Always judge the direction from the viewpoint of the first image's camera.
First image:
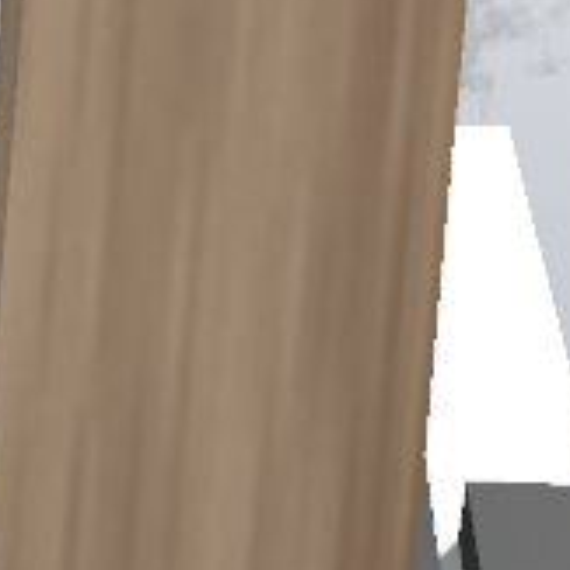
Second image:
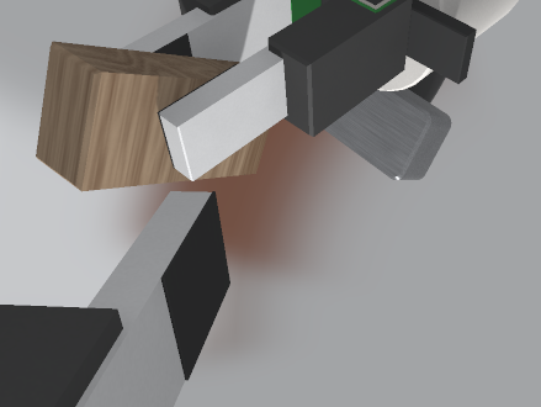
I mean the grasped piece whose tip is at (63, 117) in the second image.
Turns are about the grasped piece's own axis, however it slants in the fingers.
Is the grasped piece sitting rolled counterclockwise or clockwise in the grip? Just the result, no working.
Clockwise

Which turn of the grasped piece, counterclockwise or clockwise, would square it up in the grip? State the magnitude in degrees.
Counterclockwise, 3°

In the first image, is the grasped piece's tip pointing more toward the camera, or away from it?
Away
